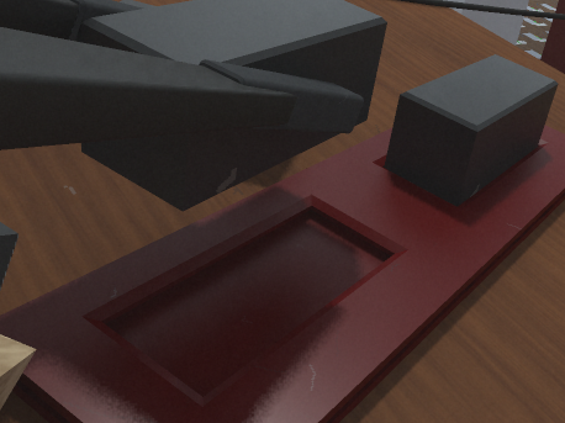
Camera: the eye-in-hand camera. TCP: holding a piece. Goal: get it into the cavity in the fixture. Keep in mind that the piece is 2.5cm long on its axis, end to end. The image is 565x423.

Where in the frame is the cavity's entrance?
(268, 278)
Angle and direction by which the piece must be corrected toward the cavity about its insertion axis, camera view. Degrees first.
2.6° clockwise
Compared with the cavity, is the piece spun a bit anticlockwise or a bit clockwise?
anticlockwise
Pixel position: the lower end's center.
(243, 138)
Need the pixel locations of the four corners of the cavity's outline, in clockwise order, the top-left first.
(101, 316), (312, 201), (395, 249), (203, 392)
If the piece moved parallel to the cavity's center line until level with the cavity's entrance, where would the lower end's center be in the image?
(234, 222)
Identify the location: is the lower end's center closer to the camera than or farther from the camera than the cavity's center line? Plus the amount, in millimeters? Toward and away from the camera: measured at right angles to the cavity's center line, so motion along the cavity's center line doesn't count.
17 mm farther
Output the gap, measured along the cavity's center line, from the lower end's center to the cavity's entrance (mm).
20
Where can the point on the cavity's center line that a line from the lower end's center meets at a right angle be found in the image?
(280, 189)
